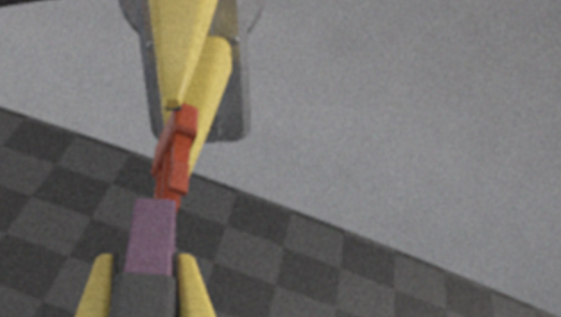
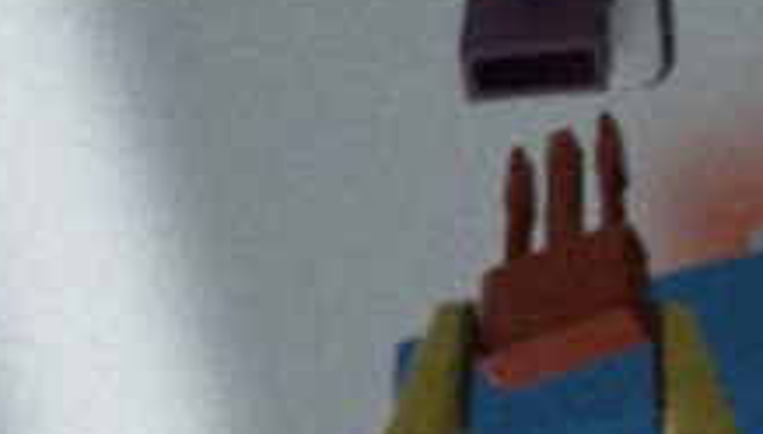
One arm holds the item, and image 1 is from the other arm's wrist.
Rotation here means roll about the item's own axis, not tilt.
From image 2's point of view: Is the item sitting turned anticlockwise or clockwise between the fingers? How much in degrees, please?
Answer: 27° anticlockwise
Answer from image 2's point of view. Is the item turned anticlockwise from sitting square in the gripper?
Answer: yes
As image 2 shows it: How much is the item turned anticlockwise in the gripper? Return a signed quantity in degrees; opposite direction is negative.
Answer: +27
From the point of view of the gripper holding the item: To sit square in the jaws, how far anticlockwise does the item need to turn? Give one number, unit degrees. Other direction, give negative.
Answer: -27
